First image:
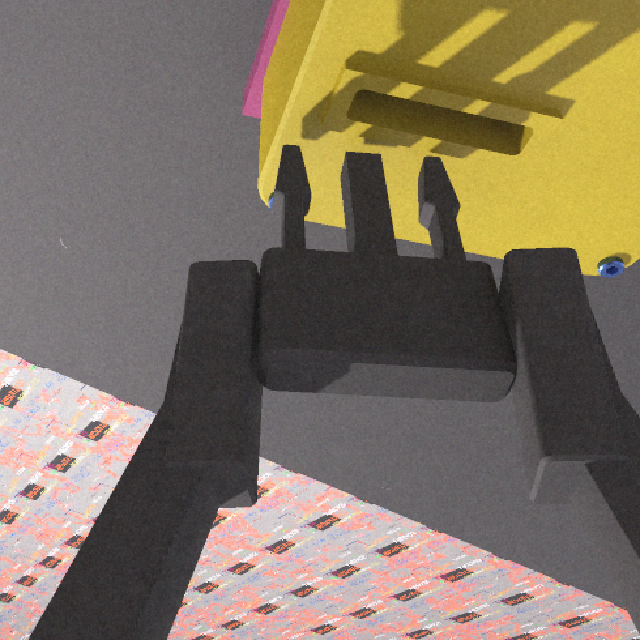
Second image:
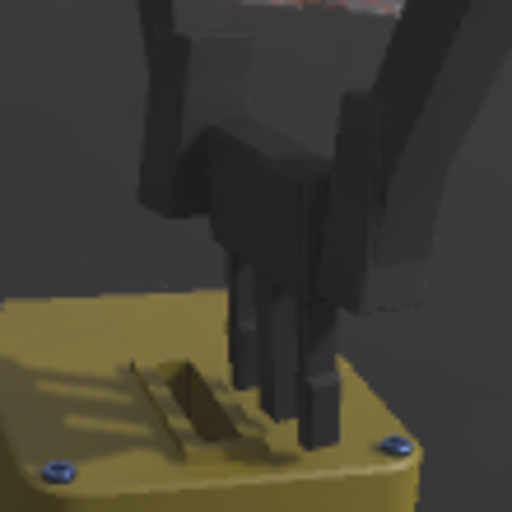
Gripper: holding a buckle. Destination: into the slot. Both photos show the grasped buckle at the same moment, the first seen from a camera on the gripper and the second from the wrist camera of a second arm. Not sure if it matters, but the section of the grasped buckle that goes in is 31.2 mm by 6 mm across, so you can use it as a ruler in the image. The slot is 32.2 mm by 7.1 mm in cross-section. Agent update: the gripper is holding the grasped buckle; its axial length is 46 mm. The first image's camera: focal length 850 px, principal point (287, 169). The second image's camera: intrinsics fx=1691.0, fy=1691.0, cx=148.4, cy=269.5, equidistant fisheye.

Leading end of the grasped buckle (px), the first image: (360, 163)
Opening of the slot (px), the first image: (440, 123)
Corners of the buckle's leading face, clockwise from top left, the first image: (283, 144), (441, 157), (433, 182), (279, 170)
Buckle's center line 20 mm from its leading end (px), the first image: (371, 244)
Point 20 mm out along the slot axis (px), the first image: (456, 211)
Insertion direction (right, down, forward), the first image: [0.01, -0.71, 0.70]
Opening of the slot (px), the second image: (196, 399)
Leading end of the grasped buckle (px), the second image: (283, 413)
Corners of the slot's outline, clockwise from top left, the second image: (152, 362), (191, 360), (244, 439), (201, 442)
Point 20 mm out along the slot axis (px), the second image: (202, 287)
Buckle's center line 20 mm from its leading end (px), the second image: (280, 300)
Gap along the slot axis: 1.2 mm
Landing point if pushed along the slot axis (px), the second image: (282, 420)
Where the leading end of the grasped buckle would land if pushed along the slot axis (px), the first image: (359, 159)

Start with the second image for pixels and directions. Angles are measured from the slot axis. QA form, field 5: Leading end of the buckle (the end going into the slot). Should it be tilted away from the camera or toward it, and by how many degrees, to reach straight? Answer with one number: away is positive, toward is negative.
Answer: -1.6°

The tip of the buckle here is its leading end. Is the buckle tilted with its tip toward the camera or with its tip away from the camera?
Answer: It's tilted 1.6° with its tip away from the camera.

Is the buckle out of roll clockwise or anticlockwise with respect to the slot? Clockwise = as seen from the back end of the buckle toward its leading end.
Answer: Anticlockwise

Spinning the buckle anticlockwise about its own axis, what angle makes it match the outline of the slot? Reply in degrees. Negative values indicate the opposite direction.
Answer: -8.9

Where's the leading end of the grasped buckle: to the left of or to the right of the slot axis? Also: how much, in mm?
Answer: Right, 14.6 mm

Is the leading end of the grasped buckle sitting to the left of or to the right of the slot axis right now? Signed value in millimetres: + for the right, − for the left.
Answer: 14.6

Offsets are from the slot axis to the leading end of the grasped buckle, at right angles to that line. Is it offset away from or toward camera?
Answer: Toward

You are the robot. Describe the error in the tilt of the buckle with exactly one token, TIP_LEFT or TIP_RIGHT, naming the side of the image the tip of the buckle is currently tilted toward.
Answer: TIP_RIGHT

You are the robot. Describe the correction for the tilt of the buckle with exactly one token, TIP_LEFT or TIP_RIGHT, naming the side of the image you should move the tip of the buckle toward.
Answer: TIP_LEFT

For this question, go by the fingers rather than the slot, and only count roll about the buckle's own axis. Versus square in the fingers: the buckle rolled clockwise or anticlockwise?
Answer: Clockwise
